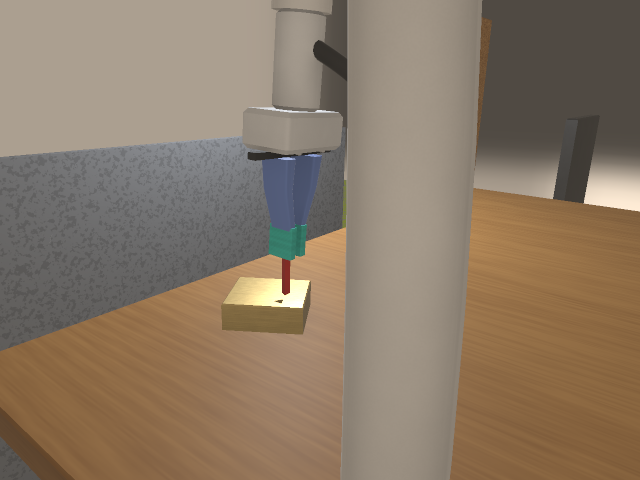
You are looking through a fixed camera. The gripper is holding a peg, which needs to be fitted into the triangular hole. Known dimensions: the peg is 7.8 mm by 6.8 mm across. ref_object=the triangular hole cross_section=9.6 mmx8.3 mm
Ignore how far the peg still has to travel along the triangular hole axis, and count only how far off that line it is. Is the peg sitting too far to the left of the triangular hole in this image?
No

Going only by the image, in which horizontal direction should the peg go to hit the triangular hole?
Leftward

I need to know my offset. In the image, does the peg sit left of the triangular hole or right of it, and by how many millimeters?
Right of it, 6.0 mm
